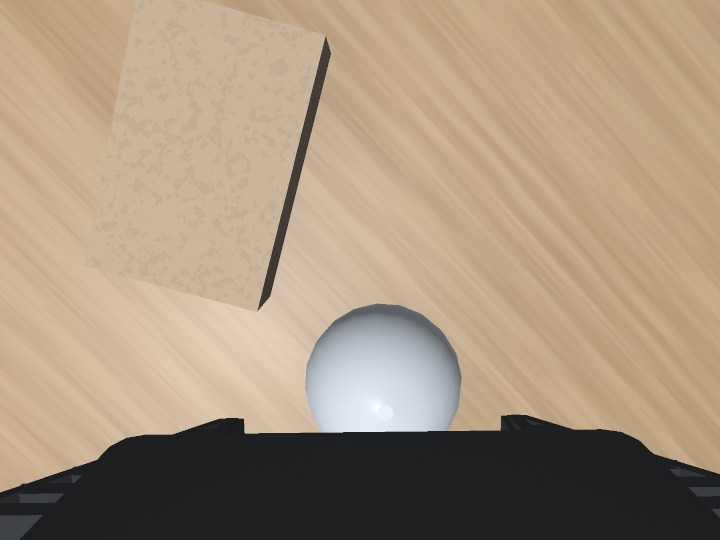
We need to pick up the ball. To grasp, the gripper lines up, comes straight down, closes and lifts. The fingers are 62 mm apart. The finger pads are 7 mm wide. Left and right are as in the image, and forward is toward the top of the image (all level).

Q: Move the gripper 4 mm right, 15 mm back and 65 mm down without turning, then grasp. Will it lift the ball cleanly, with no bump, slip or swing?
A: Yes.

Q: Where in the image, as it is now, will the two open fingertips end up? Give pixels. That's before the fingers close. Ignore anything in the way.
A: [296, 392] and [468, 390]
